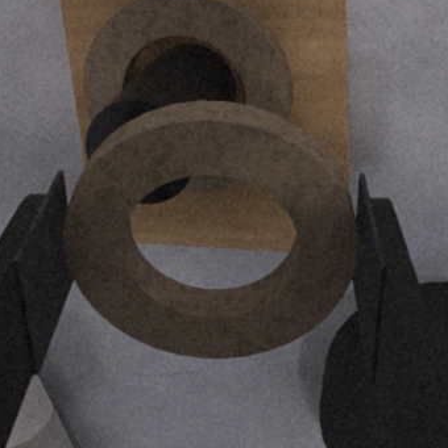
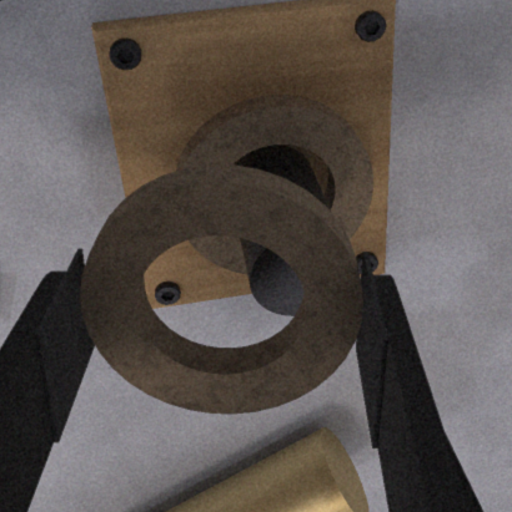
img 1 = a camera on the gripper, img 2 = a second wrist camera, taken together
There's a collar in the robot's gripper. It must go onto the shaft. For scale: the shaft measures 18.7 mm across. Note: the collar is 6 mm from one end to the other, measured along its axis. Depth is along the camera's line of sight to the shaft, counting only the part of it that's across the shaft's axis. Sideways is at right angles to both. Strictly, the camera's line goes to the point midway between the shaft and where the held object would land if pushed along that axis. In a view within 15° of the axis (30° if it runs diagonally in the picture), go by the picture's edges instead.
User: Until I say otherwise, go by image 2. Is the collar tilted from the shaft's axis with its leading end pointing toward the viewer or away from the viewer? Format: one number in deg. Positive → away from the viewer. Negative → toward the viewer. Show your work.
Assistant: Leading end at [224, 284]
10 mm back along its center line: [219, 325]
If it were straight, that would be at [231, 329]
The difference has a component of 6.0 px toward the viewer
At about 5.08 px/mm, that's 6.0 / 5.08 = 1.2 mm
Its back end leans asin(1.2 / 10) = 7° that way, so its leading end points away from the viewer
=> 7

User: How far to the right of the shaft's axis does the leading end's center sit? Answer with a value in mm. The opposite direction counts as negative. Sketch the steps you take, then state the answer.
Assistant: Leading end at [224, 284], shaft at [301, 276]
Gap along the axis ≈ 7.8 mm
Pushed straight on, it lands at [219, 253]
Its miss has a component of 74.5 px to the left
Scale that way ≈ 5.77 px/mm
Offset = 74.5 / 5.77 = 12.9 mm
=> -12.9

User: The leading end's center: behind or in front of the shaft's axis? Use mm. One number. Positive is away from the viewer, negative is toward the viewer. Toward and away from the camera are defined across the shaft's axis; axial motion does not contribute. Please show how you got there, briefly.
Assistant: Image 2: leading end at [224, 284], shaft at [301, 276]
Image 1: leading end at [213, 223], shaft at [139, 153]
Let g be the gap along the axis, d the offset away from image 2's camera, and s the offset to the right in image 2
s ≈ -12.9 mm
In image 2 it looks -2.4 mm out along the axis: 0.67 g + 0.74 d + 0.06 s = -2.4
In image 1 it looks 1.5 mm out along the axis: 0.54 g - 0.57 d + 0.62 s = 1.5
Solving: g = 7.8 mm, d = -9.3 mm
=> -9.3

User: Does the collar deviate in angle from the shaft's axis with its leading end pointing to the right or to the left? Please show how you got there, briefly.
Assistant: Leading end at [224, 284]
10 mm back along its center line: [219, 325]
If it were straight, that would be at [231, 329]
The difference has a component of 10.4 px to the left
At about 6.91 px/mm, that's 10.4 / 6.91 = 1.5 mm
Its back end leans asin(1.5 / 10) = 9° that way, so its leading end points to the right
=> Right
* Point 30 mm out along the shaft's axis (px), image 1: [55, 259]
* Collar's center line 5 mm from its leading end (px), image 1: [211, 244]
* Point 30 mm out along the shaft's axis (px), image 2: [346, 417]
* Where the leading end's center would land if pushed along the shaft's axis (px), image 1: [225, 198]
